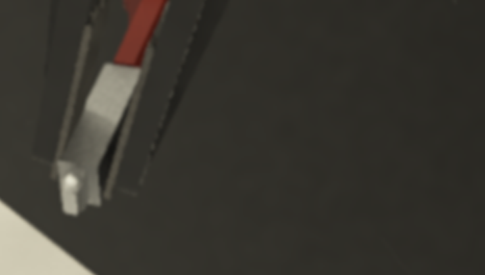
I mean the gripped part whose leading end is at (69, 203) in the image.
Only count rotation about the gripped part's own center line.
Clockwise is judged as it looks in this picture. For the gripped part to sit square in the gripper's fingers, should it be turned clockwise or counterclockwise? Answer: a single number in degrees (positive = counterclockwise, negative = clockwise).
-14.5
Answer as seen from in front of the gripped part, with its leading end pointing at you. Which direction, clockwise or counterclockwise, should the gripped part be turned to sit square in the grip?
clockwise
